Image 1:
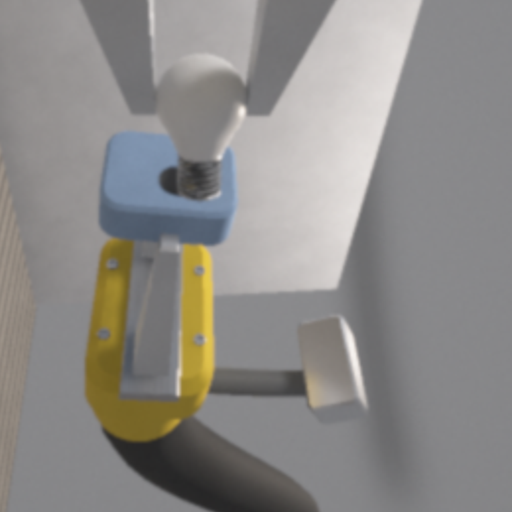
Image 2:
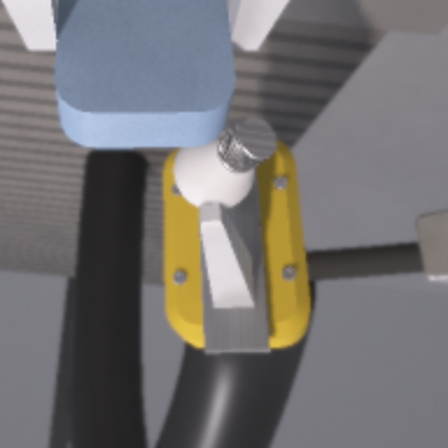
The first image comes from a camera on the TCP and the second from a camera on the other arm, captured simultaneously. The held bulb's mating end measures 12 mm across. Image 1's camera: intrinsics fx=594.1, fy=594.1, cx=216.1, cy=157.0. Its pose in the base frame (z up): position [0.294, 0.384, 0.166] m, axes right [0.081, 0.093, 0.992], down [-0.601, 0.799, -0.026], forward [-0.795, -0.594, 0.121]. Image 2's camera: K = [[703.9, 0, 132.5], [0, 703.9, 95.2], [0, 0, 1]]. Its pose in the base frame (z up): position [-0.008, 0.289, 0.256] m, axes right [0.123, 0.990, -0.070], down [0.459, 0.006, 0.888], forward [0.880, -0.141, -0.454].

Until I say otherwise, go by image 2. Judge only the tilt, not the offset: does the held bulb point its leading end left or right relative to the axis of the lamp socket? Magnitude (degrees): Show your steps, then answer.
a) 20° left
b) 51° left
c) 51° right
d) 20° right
Leading end at (257, 137)
30 mm back along its center line: (208, 174)
If it were straight, that would be at (241, 186)
The difference has a component of 34.7 px left
At about 3.44 px/mm, that's 34.7 / 3.44 = 10.1 mm
Its back end leans asin(10.1 / 30) = 20° that way, so its leading end points right
So: d
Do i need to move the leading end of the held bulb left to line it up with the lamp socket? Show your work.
Leading end at (257, 137), lamp socket at (162, 74)
Gap along the axis ≈ 24.3 mm
Pushed straight in, it lands at (275, 86)
Its miss has a component of 112.4 px right
Scale that way ≈ 4.39 px/mm
Offset = 112.4 / 4.39 = 25.6 mm
So: Yes
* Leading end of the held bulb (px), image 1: (199, 191)
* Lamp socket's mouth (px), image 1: (178, 180)
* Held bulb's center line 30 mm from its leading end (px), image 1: (201, 85)
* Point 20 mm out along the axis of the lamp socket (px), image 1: (186, 136)
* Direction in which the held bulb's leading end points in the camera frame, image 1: [-0.03, 0.90, 0.44]
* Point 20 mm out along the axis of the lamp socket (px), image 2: (159, 118)
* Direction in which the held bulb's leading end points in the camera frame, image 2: [0.33, -0.41, -0.85]
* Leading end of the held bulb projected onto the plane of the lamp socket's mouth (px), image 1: (188, 244)
